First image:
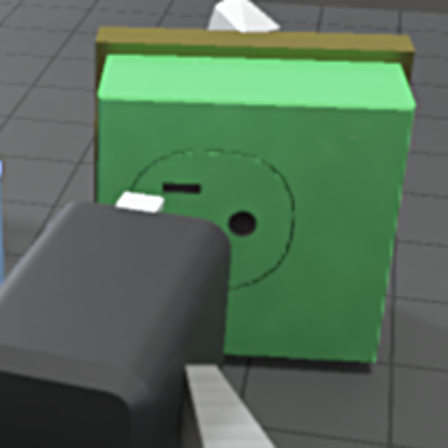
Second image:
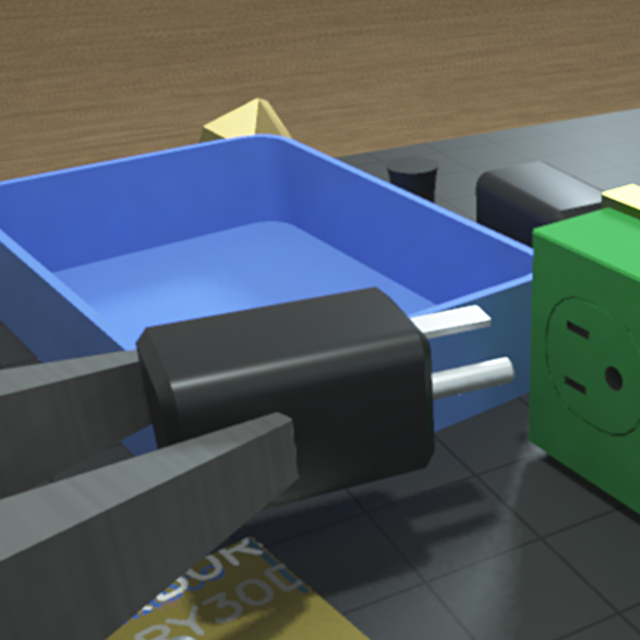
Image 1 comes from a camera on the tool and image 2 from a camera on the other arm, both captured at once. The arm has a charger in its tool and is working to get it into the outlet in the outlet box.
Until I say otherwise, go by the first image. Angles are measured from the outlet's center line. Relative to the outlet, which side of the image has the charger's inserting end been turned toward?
Right
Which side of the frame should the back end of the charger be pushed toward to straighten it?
Right
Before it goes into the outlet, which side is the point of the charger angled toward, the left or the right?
It's angled toward the right.
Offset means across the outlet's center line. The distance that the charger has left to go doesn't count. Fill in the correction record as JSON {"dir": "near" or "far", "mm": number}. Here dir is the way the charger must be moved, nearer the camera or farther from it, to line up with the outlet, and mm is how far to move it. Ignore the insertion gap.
{"dir": "far", "mm": 6.8}
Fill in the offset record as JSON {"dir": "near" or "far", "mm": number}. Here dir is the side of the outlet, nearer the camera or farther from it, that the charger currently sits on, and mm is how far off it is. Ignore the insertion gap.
{"dir": "near", "mm": 6.8}
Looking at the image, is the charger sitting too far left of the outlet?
Yes
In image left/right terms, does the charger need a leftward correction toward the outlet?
No
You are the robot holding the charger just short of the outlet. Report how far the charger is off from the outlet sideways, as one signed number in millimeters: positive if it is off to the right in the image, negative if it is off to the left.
-5.7 mm
